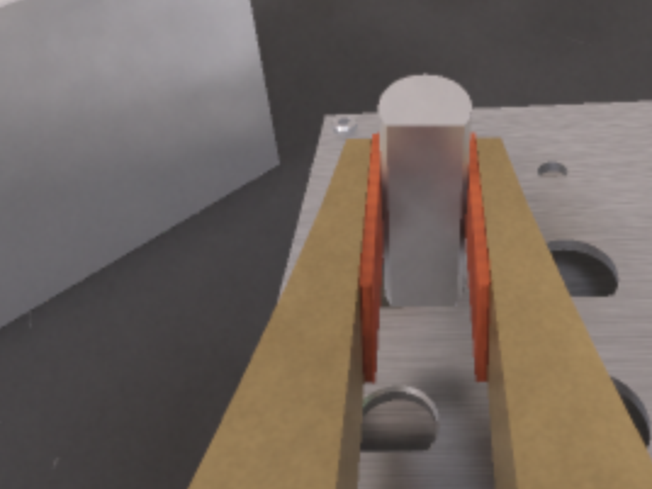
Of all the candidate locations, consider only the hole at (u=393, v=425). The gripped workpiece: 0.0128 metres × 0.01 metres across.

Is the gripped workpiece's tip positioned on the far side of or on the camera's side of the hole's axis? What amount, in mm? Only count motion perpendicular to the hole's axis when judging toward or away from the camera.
far side, 14 mm
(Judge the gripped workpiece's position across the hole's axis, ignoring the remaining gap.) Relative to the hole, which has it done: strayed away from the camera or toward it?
away
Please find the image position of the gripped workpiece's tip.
[423, 286]
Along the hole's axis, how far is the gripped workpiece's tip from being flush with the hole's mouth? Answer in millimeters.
13 mm
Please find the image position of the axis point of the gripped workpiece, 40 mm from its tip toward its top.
[425, 108]
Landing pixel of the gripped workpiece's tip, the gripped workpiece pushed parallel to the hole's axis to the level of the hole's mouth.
[429, 342]
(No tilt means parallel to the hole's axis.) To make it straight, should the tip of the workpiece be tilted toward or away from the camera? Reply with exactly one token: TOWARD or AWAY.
TOWARD
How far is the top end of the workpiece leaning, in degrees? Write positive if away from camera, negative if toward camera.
-11°
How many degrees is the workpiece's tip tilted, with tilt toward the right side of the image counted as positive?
-4°
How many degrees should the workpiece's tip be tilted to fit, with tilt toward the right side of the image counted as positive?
4°
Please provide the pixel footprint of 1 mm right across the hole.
6.6
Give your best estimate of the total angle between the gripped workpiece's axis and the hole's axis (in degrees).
11°
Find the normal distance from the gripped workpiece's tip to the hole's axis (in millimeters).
16 mm
